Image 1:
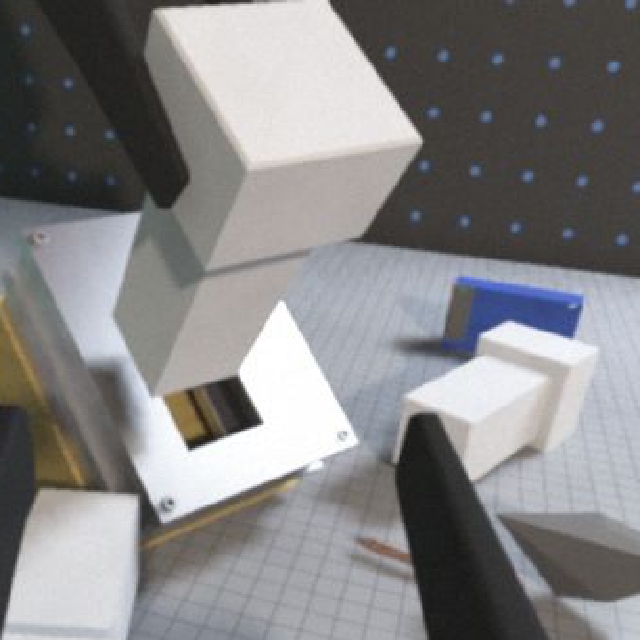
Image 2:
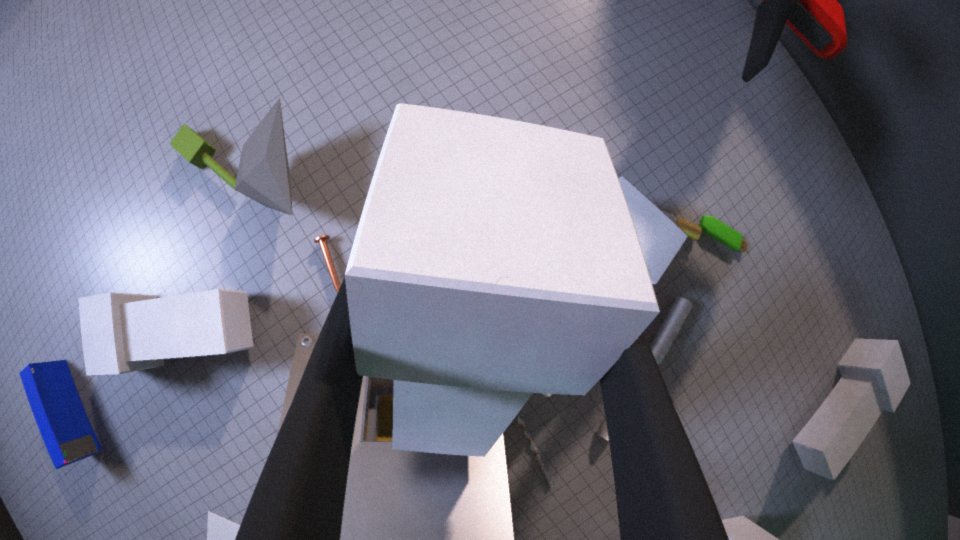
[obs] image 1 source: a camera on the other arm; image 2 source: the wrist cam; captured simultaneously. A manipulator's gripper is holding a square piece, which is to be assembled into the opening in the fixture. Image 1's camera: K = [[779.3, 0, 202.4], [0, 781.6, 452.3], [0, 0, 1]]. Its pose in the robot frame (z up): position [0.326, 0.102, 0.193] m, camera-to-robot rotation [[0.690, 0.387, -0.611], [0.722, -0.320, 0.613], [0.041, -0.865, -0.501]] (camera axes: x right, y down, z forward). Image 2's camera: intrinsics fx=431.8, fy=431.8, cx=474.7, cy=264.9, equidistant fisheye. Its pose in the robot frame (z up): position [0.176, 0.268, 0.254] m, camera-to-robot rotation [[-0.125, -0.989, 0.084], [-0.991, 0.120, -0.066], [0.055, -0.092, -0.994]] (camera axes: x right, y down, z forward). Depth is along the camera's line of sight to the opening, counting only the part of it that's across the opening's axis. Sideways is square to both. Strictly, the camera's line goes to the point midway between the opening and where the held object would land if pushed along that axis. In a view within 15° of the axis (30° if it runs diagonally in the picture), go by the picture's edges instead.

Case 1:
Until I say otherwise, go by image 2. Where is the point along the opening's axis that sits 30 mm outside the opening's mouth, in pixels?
(397,366)

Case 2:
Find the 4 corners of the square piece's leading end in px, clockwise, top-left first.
(403,371), (482,379), (481,454), (395,447)

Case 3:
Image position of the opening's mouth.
(406,402)

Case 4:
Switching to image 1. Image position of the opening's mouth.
(206,393)

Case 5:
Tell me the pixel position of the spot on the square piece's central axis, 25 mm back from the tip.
(192,305)

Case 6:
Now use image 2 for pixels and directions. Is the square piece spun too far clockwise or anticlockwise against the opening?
clockwise

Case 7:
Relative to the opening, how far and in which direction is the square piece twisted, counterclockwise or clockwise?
It's twisted 4° clockwise.

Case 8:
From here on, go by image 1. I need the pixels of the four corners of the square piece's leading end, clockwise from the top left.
(115,319), (195,301), (233,373), (152,397)

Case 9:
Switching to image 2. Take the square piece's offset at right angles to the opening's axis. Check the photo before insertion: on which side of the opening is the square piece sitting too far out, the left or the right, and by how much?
The right, 14 mm

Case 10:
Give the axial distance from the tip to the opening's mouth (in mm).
18

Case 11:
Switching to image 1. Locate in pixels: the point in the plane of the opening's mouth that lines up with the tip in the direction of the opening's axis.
(155,370)

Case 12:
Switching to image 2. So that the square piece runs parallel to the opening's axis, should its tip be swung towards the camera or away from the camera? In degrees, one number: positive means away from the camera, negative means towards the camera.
-8

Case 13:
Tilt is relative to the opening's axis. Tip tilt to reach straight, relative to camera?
8° toward the camera.

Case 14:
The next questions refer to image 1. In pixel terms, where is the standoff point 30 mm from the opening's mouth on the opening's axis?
(243,355)

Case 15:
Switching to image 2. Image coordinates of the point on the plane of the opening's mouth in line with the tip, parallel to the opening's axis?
(443,430)

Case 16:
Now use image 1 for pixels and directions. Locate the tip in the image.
(174,347)

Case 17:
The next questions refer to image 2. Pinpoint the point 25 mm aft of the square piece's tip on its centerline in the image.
(448,387)

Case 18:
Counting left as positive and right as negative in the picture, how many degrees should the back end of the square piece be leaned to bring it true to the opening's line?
7°

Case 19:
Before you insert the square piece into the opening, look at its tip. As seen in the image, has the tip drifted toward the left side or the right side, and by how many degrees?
The left side, 7 degrees

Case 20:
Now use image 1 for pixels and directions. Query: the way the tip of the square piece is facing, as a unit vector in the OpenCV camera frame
[-0.27, 0.43, 0.86]

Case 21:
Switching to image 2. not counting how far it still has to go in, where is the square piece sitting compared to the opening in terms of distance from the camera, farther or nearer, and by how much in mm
nearer, 17 mm

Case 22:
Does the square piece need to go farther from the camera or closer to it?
Farther from the camera, by 17 mm.

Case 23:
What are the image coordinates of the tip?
(441,412)
